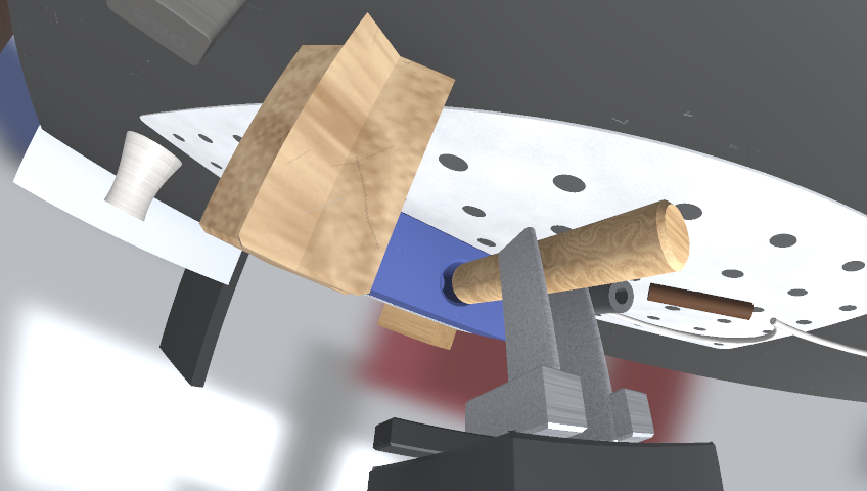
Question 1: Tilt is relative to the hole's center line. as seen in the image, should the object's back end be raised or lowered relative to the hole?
it should be lowered.
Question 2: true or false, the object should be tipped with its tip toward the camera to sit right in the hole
false
